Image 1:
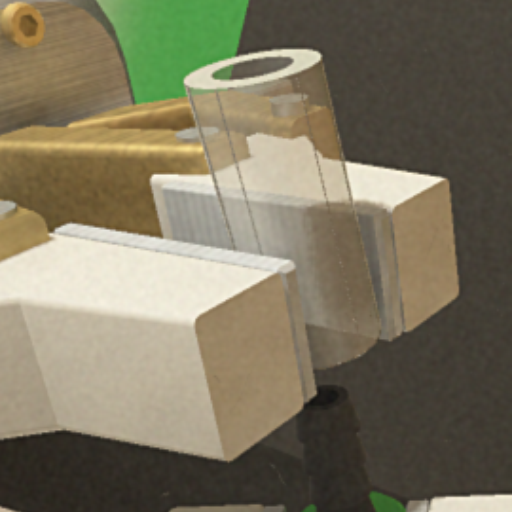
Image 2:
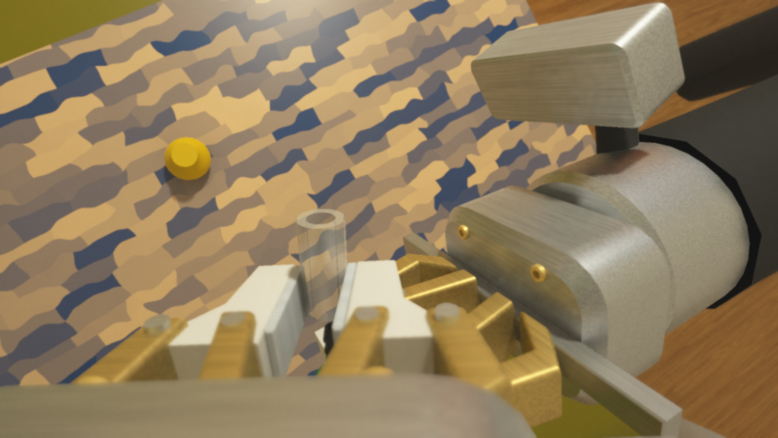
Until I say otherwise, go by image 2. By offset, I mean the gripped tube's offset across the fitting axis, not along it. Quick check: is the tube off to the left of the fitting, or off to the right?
It's off to the left.
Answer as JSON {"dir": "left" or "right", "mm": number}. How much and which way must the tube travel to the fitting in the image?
{"dir": "right", "mm": 1.3}
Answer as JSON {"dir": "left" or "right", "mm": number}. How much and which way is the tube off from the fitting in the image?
{"dir": "left", "mm": 1.3}
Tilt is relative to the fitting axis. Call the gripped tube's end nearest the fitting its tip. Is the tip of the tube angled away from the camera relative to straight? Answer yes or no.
yes
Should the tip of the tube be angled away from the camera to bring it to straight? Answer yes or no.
no
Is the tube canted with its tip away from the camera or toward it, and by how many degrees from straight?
Tip away from the camera, 2°
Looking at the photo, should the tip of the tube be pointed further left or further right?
It should be pointed further right.
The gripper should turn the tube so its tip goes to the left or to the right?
So the tip goes to the right.
